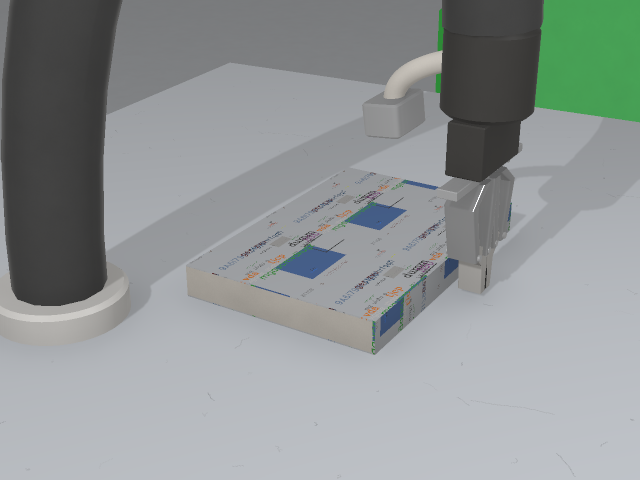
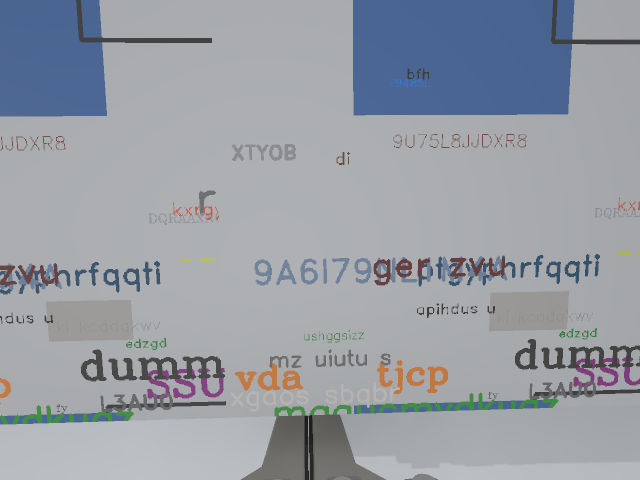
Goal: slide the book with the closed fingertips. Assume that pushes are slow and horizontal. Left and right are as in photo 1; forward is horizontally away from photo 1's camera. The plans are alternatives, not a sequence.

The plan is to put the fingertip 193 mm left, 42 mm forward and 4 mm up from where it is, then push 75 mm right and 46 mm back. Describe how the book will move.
It slides, and turns counterclockwise by about 25° (seen from above).

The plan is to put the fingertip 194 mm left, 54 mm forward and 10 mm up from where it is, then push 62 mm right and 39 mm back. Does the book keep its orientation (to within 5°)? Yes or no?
No

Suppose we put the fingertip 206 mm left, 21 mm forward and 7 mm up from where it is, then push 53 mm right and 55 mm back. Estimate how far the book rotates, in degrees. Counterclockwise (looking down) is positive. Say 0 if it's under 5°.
21

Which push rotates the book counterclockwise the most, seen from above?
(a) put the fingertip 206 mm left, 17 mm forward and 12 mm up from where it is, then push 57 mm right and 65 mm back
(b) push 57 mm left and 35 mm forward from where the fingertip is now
(a)

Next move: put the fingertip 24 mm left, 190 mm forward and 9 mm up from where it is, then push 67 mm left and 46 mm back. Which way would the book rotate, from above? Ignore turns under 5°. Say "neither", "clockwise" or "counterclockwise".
counterclockwise

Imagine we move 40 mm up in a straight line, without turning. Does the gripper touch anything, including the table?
No.

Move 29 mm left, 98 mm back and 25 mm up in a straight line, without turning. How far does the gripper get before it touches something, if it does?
All the way

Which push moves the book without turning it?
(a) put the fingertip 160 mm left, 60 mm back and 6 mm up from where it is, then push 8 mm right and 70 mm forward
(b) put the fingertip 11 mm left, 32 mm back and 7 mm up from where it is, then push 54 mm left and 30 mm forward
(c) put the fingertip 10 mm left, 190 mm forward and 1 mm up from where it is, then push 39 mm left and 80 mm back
(c)
